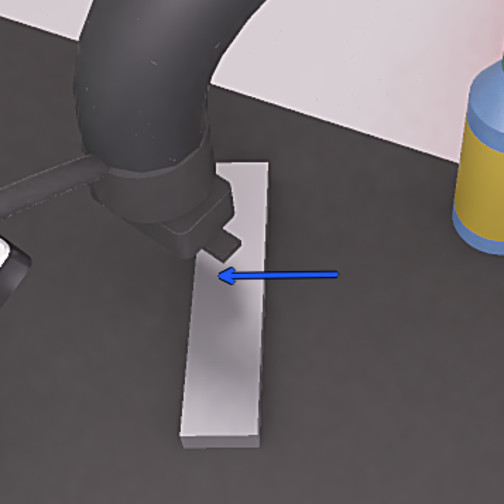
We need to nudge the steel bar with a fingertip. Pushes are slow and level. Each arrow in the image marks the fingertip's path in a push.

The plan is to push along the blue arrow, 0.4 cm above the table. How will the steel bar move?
It slides, and turns counterclockwise by about 20° (seen from above).
